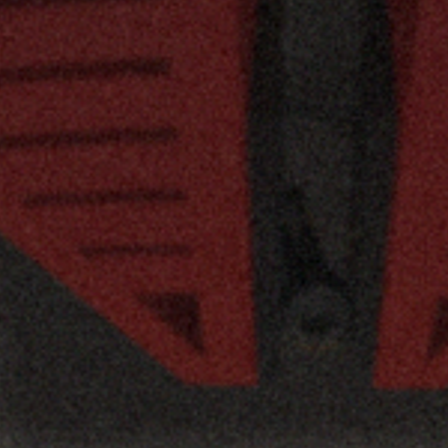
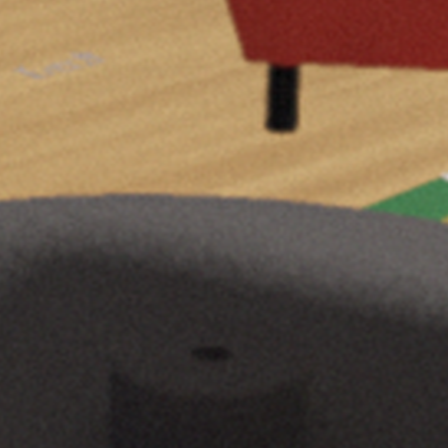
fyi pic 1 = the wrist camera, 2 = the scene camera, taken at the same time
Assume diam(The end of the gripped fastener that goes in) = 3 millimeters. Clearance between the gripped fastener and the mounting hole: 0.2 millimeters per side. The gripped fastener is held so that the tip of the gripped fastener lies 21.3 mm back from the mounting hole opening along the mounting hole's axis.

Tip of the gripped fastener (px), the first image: (292, 216)
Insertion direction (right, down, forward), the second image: [0.02, 0.89, 0.46]
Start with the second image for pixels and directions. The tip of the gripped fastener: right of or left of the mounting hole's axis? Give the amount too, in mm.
Right, 5 mm
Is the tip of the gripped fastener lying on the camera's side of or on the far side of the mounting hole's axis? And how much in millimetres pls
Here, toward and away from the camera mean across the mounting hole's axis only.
Camera's side, 2 mm
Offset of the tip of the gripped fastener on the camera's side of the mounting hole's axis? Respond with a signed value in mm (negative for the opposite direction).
2
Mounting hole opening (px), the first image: (287, 199)
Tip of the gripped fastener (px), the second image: (281, 128)
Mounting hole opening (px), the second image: (211, 354)
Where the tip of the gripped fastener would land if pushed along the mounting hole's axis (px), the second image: (270, 365)
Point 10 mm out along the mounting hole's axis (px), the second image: (215, 245)
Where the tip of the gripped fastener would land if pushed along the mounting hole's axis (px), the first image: (286, 147)
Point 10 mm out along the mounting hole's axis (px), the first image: (289, 233)
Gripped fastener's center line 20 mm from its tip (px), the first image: (317, 316)
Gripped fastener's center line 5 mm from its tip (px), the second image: (283, 71)
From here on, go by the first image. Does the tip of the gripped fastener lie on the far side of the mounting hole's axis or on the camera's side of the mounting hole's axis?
Camera's side
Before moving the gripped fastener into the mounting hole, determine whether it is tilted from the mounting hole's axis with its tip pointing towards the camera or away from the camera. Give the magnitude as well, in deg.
Away, 1°
